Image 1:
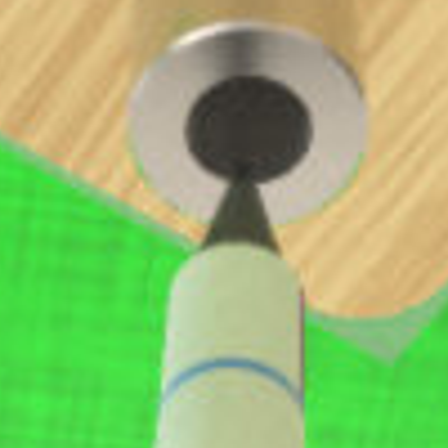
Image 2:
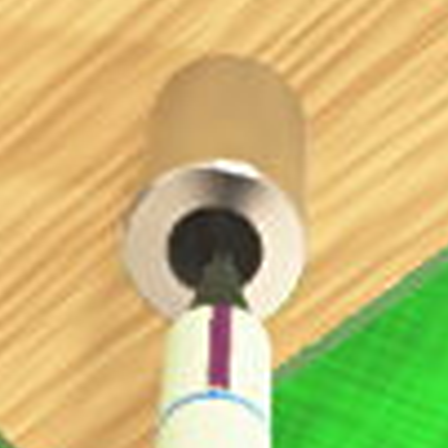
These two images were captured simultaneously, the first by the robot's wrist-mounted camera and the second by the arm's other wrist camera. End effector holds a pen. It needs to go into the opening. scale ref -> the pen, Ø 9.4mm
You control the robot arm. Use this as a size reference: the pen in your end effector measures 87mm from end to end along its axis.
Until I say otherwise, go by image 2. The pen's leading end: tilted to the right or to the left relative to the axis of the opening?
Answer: left
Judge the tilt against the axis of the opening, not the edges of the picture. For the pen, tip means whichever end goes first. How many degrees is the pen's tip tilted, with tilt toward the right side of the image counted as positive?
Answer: -2°
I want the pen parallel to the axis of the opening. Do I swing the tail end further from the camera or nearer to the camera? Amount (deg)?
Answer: nearer, 4 deg
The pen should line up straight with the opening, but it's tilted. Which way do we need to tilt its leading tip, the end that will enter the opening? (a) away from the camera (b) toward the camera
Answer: a
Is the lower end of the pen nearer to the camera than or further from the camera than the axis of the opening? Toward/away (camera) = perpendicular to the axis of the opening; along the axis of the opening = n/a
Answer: nearer
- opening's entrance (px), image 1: (248, 131)
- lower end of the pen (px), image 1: (243, 165)
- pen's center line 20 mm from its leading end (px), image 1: (237, 304)
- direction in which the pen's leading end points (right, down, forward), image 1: [-0.01, -0.54, 0.84]
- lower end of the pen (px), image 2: (222, 248)
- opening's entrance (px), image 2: (214, 251)
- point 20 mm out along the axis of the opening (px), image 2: (204, 340)
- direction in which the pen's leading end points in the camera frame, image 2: [-0.01, -0.54, 0.84]
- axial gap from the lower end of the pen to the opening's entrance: 2 mm
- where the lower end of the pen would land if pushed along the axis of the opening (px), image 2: (223, 238)
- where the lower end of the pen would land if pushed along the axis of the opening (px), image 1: (242, 149)
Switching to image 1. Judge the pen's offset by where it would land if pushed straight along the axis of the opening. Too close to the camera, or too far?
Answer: Too far.
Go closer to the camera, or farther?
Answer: Closer.
